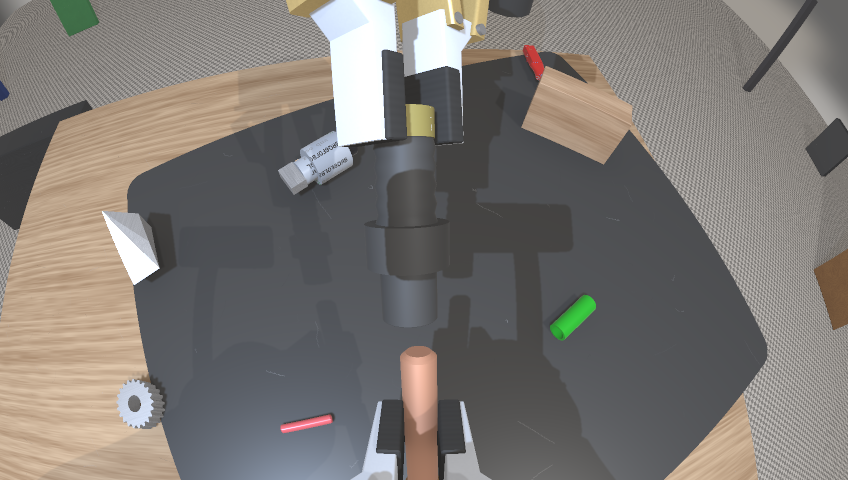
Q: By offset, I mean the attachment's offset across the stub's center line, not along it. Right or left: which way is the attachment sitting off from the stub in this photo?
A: left
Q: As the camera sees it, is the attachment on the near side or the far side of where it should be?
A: the far side
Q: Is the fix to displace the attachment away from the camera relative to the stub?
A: No
